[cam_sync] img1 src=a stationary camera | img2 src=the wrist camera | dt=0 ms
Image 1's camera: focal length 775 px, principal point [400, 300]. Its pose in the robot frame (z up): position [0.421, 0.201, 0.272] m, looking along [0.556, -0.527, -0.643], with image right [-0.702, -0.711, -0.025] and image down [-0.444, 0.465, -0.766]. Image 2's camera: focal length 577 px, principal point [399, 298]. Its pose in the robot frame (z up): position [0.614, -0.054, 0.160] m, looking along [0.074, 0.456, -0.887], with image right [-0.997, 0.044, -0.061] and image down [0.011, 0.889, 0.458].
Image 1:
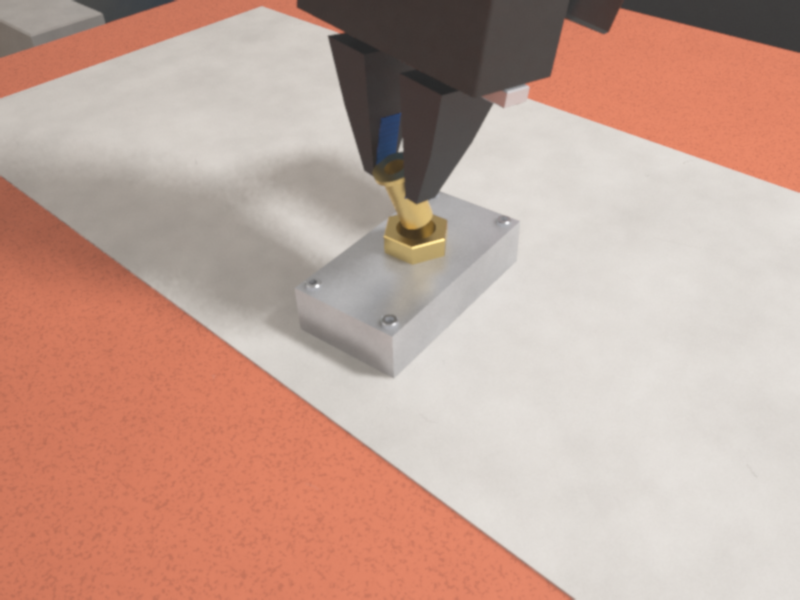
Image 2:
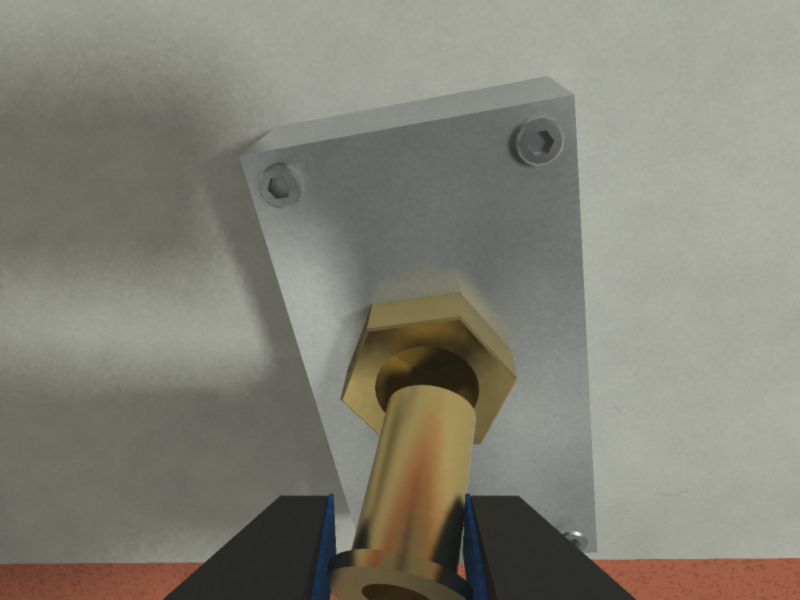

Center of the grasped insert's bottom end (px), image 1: [416, 217]
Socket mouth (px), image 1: [416, 227]
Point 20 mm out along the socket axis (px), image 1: [415, 187]
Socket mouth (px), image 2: [426, 390]
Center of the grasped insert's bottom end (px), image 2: [431, 412]
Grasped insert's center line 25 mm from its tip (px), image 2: [401, 573]
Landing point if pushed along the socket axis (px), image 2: [431, 391]
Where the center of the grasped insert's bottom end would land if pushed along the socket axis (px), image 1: [417, 228]
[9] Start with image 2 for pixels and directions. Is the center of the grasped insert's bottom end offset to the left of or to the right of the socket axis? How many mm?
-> Right, 1 mm
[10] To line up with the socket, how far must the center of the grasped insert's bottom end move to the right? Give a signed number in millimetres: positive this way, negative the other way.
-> -1
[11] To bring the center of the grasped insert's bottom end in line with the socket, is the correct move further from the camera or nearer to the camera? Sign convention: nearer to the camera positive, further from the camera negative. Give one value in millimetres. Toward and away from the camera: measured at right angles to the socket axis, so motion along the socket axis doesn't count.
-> 0
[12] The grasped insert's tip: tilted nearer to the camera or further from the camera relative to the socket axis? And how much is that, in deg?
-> Nearer, 17.4 degrees
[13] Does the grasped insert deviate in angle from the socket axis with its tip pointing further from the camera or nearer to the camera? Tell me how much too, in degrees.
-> Nearer, 17.4 degrees
